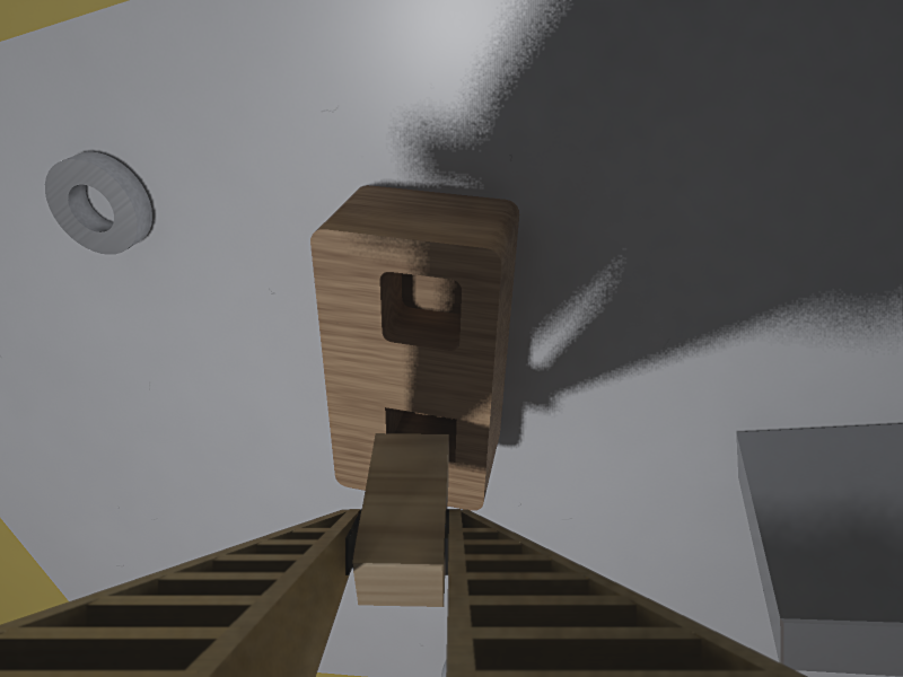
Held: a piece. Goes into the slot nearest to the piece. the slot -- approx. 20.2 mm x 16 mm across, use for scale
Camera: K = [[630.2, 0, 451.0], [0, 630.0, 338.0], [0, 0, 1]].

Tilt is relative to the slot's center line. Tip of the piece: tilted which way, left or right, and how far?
11° to the left

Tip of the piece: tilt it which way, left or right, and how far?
11° to the right
